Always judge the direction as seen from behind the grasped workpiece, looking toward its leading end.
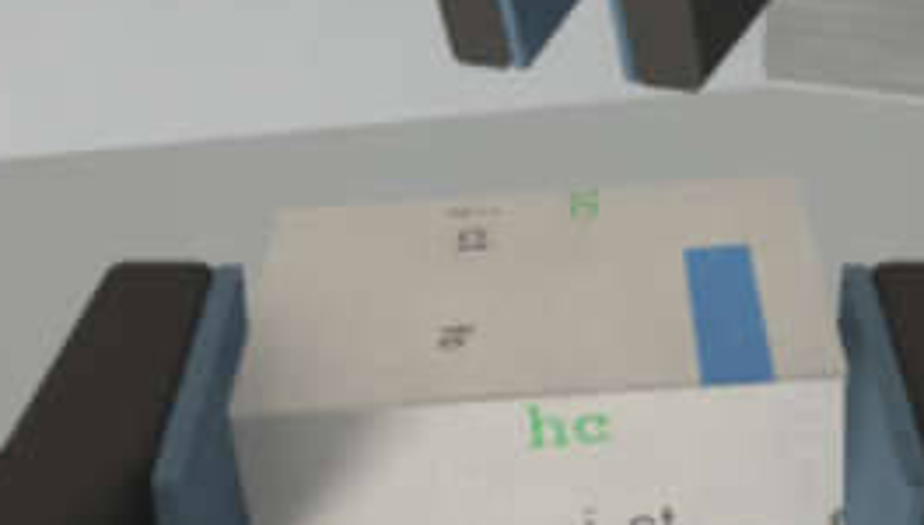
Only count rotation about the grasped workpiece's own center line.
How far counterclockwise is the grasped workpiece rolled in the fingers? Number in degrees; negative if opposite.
4.6

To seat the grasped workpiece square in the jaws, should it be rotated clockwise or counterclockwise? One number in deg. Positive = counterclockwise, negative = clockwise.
-4.6
